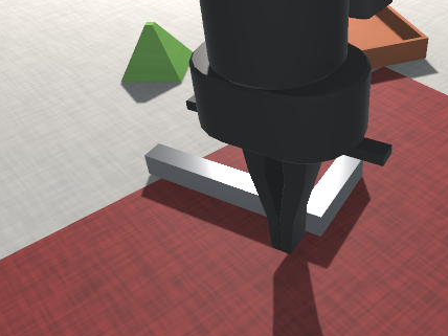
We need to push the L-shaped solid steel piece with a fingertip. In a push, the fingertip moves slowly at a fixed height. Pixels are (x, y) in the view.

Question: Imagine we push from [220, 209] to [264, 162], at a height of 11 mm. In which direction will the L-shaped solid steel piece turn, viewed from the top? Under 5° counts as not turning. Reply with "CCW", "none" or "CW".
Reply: CW
